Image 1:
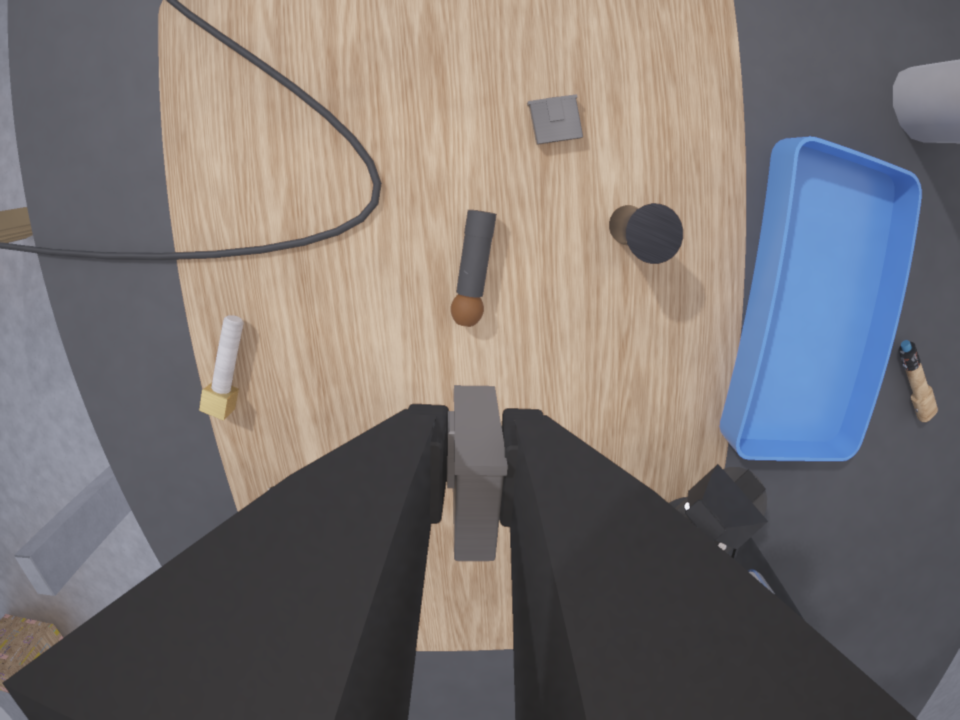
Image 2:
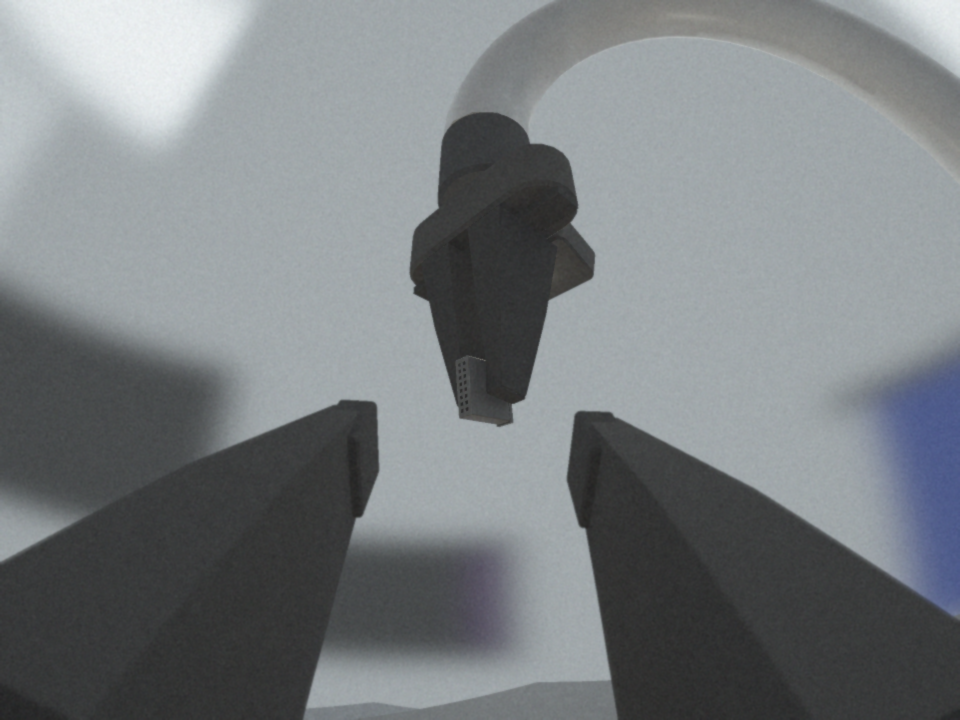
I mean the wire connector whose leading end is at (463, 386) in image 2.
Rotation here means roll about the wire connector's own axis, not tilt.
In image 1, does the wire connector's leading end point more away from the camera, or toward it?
away

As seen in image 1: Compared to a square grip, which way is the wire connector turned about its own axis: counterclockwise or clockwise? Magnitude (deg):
3.9° counterclockwise

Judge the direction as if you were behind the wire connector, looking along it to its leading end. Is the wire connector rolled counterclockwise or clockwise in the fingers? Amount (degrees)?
3.9° counterclockwise
